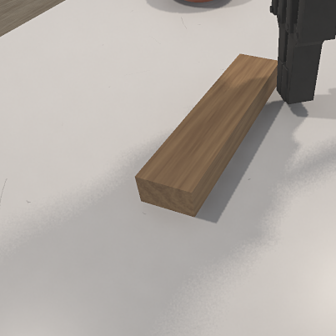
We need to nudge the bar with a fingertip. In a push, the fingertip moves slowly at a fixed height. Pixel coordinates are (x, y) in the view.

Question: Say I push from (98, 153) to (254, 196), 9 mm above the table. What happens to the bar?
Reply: It slides, and turns counterclockwise by about 40° (seen from above).
